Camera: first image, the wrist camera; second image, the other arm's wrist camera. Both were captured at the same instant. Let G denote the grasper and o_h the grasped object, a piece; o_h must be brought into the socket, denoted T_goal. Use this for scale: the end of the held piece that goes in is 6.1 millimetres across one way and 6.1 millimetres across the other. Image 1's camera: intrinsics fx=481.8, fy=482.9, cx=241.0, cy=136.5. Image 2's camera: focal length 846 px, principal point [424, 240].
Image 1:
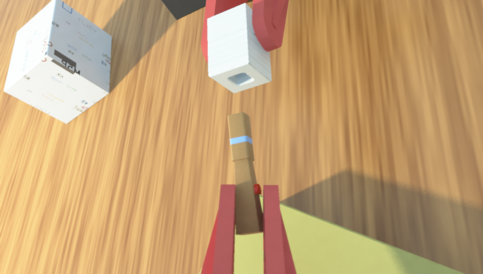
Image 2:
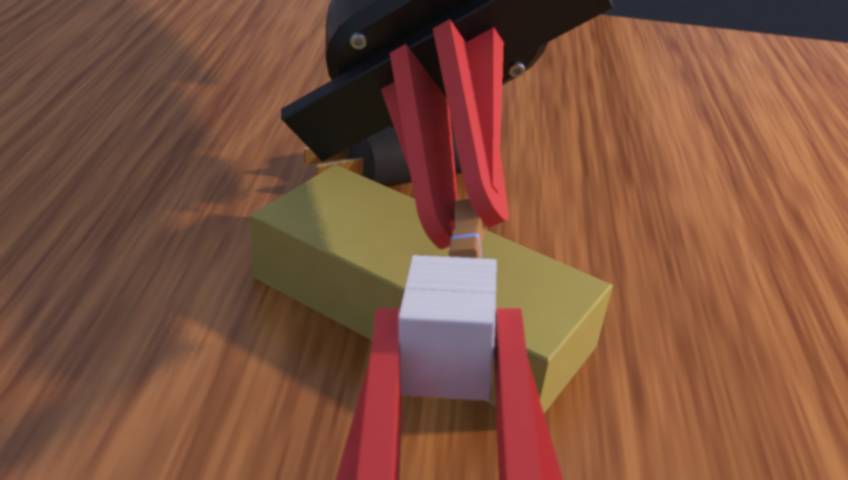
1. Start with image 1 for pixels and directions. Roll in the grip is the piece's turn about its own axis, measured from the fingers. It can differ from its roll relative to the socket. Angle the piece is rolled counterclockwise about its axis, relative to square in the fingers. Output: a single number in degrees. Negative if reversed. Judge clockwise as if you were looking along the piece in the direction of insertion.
20

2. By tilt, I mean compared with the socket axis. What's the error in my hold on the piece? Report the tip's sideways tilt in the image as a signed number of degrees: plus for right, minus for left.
-4°

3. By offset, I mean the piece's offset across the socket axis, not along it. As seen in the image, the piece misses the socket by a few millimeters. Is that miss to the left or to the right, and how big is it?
To the left, 1.3 mm

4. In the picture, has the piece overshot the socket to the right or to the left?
It has overshot to the left.

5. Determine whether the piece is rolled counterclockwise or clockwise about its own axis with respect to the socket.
clockwise

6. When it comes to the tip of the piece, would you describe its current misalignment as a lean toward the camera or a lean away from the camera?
Toward

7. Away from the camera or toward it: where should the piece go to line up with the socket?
Toward it

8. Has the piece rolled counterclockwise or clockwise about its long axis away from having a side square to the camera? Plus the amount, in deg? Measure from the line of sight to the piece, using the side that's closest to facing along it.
counterclockwise, 20°
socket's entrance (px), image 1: [240, 79]
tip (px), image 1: [238, 115]
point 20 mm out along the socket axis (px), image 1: [243, 132]
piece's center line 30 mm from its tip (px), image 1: [248, 203]
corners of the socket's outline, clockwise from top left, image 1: [227, 78], [243, 72], [254, 80], [237, 85]
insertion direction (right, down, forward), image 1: [-0.04, -0.93, 0.37]
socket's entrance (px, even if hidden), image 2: [453, 293]
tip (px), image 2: [464, 262]
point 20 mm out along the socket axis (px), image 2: [458, 249]
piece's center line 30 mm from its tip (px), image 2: [470, 222]
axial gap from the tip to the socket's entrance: 13.5 mm
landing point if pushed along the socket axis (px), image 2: [461, 293]
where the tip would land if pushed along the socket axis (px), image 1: [237, 80]

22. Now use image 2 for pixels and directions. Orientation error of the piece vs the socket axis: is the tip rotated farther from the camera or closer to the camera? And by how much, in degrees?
closer, 7°

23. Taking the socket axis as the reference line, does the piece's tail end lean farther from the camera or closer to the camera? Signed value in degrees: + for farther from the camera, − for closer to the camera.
7
